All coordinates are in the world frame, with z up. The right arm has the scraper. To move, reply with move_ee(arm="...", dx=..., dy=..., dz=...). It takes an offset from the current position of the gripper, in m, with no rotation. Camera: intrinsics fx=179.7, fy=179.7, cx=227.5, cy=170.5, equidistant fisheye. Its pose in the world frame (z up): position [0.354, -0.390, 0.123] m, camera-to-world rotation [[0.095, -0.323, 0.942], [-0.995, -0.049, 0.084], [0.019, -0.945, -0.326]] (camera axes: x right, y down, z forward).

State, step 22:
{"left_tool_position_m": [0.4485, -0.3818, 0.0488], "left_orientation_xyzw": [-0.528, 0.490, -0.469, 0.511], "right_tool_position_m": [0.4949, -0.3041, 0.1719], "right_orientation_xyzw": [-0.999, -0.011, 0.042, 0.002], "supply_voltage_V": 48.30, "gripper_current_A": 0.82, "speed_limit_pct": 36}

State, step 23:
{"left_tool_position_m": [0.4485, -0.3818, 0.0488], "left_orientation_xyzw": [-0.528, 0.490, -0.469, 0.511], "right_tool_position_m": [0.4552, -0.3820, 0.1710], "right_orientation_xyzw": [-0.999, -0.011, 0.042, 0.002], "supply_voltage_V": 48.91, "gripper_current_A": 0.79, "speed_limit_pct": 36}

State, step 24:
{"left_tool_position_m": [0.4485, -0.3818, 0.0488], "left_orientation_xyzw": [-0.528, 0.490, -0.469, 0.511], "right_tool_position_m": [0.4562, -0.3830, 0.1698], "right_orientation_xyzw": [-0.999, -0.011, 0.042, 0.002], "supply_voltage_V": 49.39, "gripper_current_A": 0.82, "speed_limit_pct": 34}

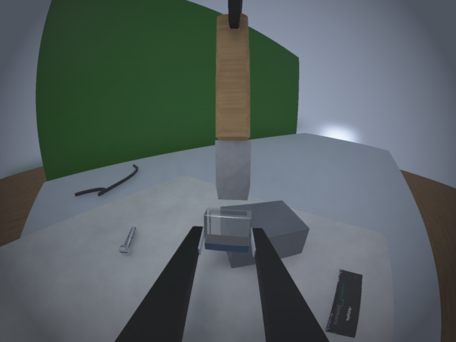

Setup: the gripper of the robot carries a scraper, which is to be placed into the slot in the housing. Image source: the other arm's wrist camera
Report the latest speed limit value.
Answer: 34%
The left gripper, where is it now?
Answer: [0.4485, -0.3818, 0.0488]
